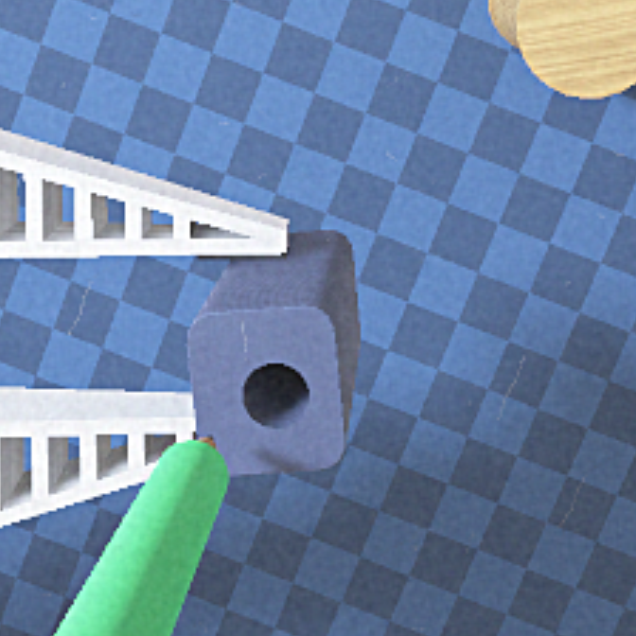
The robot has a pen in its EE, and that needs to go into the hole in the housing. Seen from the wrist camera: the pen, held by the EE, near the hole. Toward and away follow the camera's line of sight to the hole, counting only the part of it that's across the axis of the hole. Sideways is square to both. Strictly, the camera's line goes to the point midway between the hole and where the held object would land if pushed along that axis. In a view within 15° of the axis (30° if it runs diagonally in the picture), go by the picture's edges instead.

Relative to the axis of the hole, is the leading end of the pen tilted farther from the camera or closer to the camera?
farther

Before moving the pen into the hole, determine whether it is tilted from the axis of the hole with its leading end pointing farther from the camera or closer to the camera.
farther

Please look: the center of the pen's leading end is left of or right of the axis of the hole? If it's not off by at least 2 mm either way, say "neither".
left

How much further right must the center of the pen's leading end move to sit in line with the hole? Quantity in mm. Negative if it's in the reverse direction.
7

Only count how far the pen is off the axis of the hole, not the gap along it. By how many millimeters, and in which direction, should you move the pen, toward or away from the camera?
8 mm toward the camera

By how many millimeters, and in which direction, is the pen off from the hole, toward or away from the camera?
8 mm away from the camera
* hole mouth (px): (275, 395)
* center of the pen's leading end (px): (210, 438)
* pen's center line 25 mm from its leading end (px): (186, 487)
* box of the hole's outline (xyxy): [242, 363, 309, 428]
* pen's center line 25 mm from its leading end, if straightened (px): (181, 506)
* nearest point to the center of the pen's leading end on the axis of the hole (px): (271, 409)
